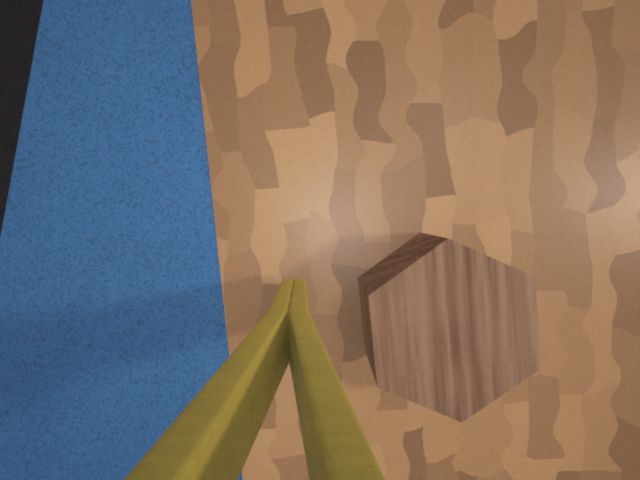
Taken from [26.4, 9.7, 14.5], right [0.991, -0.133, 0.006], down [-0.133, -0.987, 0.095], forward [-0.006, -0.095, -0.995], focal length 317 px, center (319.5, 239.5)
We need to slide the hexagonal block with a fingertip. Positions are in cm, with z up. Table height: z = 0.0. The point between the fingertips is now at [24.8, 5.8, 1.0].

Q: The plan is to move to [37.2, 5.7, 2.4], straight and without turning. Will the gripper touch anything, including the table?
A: Yes.

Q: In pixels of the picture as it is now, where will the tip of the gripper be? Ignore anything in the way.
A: [605, 273]

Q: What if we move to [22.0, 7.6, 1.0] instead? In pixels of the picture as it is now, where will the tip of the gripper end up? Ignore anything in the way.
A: [221, 270]
